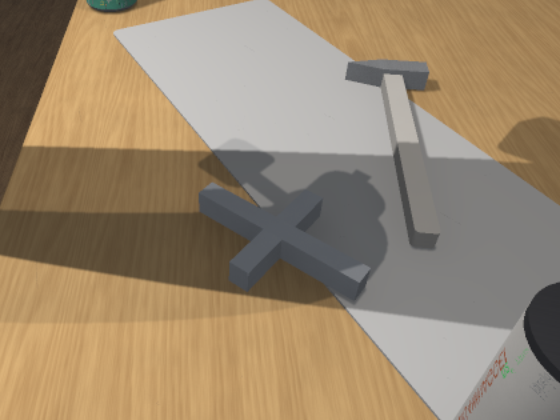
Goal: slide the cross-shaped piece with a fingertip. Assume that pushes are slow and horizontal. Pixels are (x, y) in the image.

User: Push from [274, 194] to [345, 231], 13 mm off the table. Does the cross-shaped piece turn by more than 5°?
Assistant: Yes
